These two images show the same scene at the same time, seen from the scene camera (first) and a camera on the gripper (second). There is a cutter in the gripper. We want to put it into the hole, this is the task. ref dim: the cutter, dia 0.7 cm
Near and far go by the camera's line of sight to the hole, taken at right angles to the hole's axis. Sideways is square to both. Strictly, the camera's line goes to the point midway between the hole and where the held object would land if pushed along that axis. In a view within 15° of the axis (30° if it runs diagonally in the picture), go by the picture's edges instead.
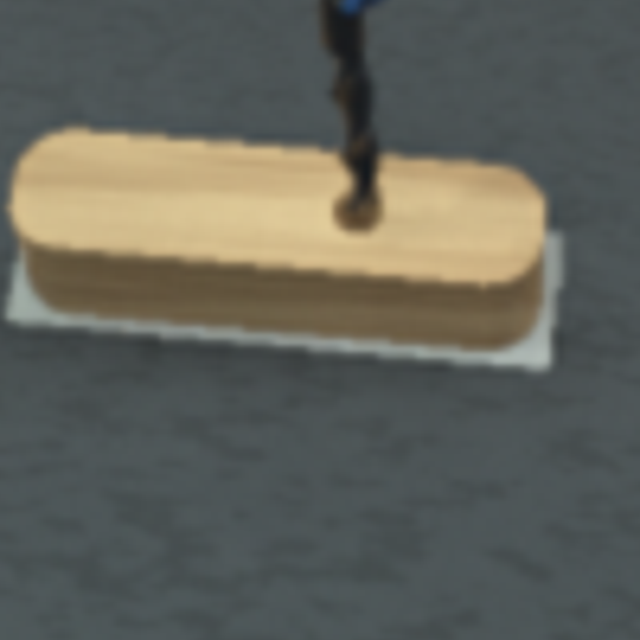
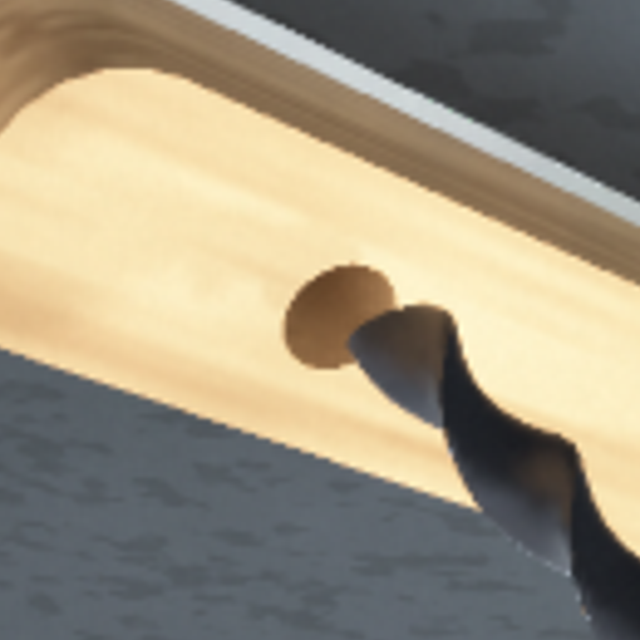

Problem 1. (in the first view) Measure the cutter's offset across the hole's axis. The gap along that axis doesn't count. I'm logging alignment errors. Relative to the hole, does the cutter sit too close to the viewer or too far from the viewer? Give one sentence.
It sits too close to the viewer.
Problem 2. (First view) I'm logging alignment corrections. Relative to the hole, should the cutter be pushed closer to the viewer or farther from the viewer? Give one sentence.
It should be pushed farther from the viewer.
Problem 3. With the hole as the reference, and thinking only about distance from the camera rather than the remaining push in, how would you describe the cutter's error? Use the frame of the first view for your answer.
Closer to the camera than the target
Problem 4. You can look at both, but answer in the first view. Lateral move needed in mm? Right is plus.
-0.8 mm
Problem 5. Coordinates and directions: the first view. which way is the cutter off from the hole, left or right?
right
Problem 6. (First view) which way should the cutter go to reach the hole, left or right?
left
